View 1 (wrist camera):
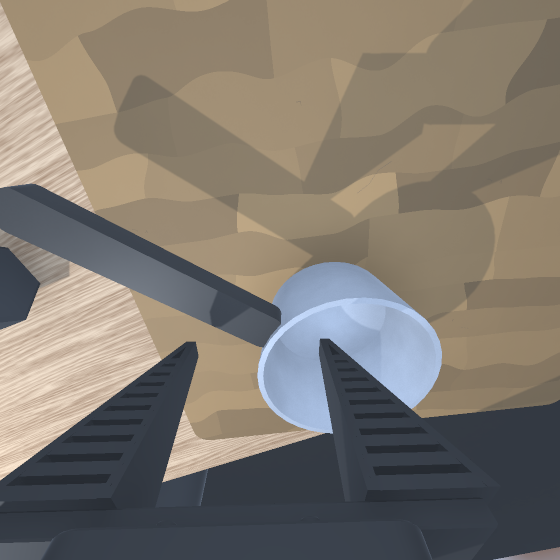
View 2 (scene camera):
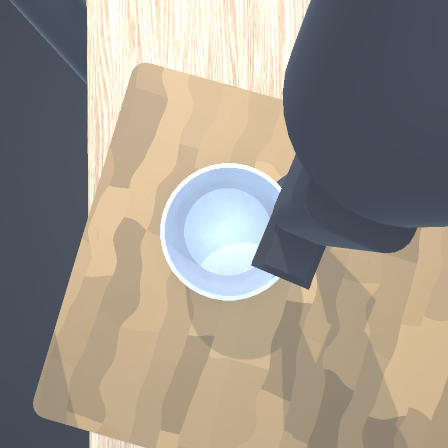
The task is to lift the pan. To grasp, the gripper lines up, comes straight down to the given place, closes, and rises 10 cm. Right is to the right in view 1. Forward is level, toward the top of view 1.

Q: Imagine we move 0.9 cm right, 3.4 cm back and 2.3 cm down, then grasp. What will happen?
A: It's held firmly, and lifts cleanly.

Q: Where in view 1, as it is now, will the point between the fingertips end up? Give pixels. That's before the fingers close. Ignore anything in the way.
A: (276, 363)

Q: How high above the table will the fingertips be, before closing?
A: 5.0 cm

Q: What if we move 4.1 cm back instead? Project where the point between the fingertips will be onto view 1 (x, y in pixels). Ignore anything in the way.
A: (261, 400)

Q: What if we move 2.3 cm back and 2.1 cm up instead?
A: (257, 413)

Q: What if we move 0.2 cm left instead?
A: (254, 347)

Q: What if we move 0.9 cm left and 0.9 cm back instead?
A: (242, 360)
